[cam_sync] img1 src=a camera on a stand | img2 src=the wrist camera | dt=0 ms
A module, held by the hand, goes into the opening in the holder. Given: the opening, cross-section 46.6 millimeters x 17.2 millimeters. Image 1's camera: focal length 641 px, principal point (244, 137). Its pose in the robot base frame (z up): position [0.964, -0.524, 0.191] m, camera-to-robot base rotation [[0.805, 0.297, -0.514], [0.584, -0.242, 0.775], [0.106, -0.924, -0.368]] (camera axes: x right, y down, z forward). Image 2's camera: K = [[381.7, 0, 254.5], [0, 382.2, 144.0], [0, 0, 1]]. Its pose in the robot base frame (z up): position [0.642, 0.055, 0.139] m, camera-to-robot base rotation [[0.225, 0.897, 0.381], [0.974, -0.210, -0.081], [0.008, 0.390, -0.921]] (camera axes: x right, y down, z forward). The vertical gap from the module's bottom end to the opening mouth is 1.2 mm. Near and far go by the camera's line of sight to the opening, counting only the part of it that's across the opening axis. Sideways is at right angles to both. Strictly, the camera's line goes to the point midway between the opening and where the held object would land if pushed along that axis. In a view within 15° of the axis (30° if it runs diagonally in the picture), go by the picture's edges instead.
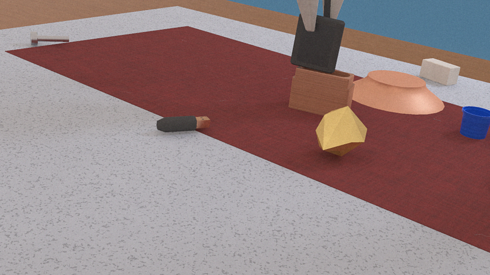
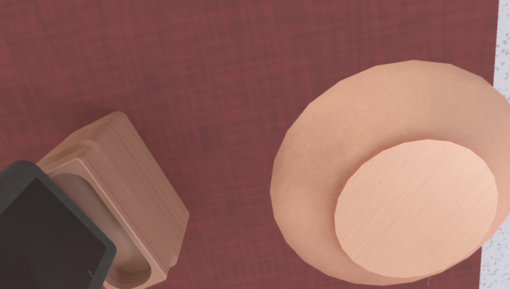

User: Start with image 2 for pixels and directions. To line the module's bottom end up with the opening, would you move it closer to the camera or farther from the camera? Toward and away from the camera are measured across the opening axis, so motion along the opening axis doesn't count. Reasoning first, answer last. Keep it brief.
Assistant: Image 2: leading end at (64, 213), opening at (98, 235)
Image 1: leading end at (312, 67), opening at (325, 70)
Let g be the gap along the axis, d the offset away from image 2's camera, and s the offset to the right in image 2
s ≈ -12.2 mm
In image 2 it looks -1.4 mm out along the axis: 0.66 g + 0.75 d + 0.05 s = -1.4
In image 1 it looks 1.0 mm out along the axis: 0.97 g - 0.25 d + 0.06 s = 1.0
Solving: g = 1.2 mm, d = -2.1 mm
Answer: farther
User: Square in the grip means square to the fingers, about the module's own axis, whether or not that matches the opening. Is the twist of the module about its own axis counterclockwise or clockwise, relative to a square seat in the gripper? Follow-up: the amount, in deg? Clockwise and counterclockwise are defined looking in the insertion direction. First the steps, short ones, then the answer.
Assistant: Across its leading end, its midline runs from (16, 165) to (106, 254)
Square in the fingers, that would run from (49, 156) to (77, 261)
So it's rolled about 30° counterclockwise
Answer: counterclockwise, 30°
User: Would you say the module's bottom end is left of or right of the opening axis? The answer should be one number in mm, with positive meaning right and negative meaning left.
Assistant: -12.2
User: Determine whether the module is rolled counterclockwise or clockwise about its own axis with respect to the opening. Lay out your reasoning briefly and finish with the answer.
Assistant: Across its leading end, its midline runs from (16, 165) to (106, 254)
Matched to the opening, that would run from (21, 162) to (102, 256)
So it's rolled about 5° counterclockwise
Answer: counterclockwise
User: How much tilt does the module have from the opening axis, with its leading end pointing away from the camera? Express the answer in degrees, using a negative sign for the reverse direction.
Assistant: -1
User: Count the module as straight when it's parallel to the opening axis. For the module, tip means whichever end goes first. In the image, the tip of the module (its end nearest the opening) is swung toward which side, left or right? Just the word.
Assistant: left
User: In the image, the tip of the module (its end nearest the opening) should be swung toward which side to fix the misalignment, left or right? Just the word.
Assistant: right
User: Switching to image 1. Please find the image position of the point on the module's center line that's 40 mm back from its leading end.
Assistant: (320, 25)
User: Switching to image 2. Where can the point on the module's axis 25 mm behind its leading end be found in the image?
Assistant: (22, 273)
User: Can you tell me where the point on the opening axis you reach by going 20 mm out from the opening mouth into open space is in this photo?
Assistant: (70, 280)
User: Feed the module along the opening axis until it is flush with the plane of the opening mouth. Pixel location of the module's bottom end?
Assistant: (66, 210)
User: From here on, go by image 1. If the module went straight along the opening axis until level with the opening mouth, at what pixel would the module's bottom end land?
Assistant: (311, 69)
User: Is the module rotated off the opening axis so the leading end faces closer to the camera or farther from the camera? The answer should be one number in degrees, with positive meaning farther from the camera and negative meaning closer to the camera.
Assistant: 1
